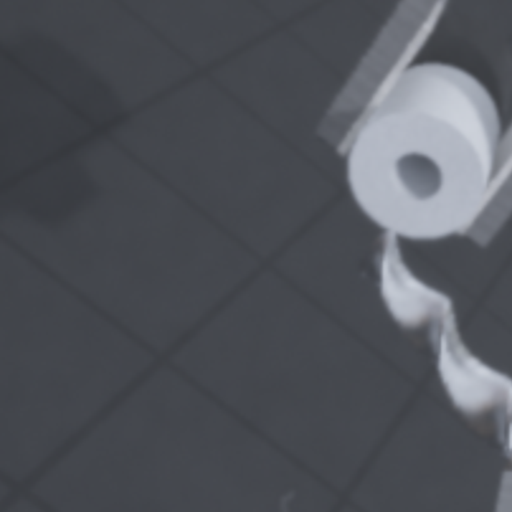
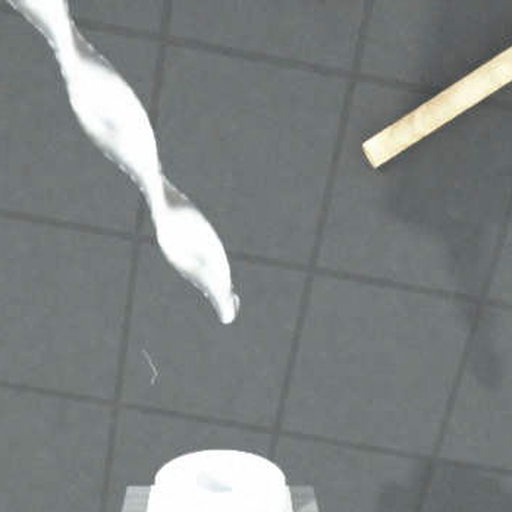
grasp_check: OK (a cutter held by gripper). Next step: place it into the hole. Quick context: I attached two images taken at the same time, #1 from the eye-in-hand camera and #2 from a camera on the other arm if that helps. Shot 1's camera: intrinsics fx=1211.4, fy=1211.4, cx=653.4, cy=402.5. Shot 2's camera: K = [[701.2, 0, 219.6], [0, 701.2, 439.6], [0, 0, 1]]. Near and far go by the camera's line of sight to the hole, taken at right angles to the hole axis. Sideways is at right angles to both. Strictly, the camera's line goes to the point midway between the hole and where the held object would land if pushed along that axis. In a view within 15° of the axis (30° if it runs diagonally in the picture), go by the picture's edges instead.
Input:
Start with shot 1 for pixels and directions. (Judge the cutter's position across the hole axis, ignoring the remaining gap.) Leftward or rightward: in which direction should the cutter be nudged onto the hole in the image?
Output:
Rightward
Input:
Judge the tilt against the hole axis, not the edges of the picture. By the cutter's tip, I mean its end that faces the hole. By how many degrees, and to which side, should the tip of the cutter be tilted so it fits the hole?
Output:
31° to the right
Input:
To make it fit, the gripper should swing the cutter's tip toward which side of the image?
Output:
Right
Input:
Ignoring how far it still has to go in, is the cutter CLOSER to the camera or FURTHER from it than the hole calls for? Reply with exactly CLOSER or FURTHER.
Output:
CLOSER
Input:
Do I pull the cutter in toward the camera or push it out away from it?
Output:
Push it out away from the camera, 0.7 mm.
